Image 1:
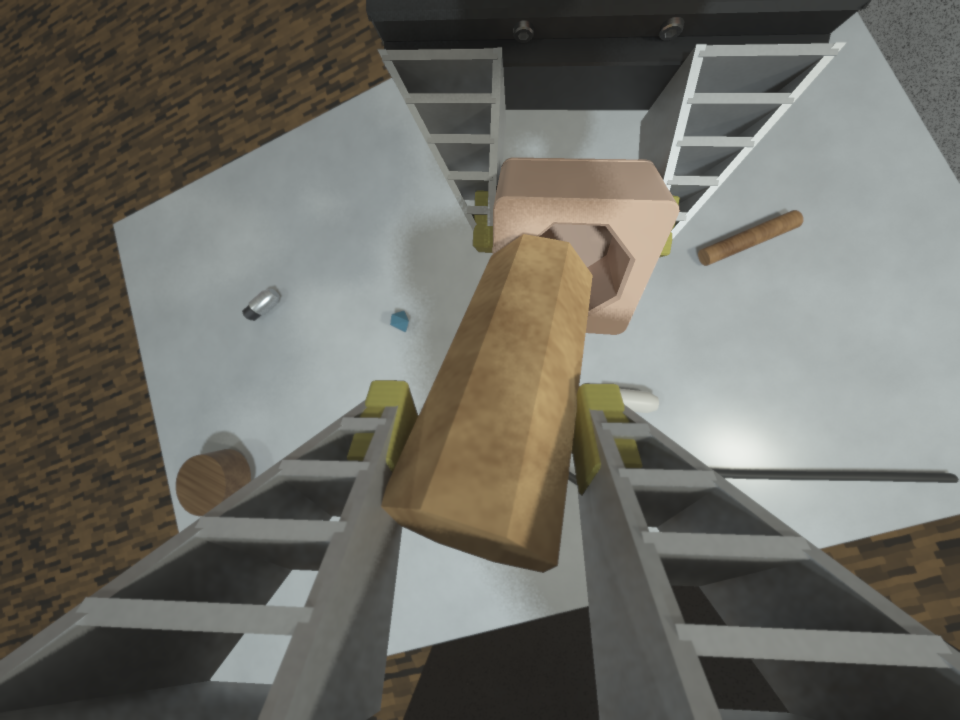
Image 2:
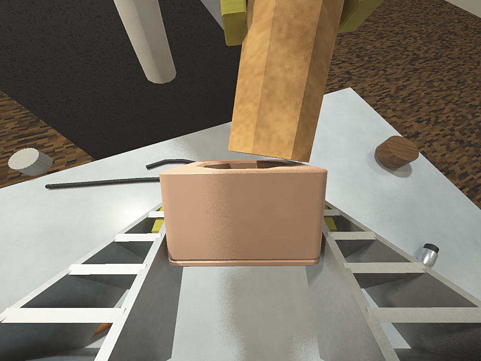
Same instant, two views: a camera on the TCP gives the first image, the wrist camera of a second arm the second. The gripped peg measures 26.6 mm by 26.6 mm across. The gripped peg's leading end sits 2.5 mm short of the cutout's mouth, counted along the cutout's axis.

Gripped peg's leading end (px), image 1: (537, 282)
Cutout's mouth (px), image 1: (568, 277)
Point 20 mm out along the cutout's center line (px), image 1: (573, 328)
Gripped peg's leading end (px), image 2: (266, 156)
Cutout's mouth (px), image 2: (242, 163)
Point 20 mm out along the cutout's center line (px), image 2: (241, 104)
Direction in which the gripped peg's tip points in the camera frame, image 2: [-0.15, 0.98, 0.16]
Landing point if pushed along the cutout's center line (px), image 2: (266, 163)
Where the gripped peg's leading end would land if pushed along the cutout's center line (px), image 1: (537, 276)

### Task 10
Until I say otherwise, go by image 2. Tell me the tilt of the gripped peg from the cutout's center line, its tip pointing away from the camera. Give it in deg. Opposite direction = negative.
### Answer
-2

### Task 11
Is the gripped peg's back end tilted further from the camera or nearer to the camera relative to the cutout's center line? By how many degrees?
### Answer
Further, 2 degrees

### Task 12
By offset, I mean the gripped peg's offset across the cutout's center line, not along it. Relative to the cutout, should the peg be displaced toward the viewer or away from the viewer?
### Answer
Toward the viewer

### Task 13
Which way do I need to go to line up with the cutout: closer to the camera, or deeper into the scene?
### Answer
Closer to the camera.

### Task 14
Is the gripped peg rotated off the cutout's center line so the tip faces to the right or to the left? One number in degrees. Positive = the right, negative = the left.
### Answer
-9

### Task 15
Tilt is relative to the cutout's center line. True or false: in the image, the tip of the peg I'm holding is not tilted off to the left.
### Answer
False

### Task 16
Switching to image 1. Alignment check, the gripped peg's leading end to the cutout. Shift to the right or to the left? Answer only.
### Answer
Right

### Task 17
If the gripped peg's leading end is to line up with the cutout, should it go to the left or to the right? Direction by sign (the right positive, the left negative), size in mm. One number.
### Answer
9
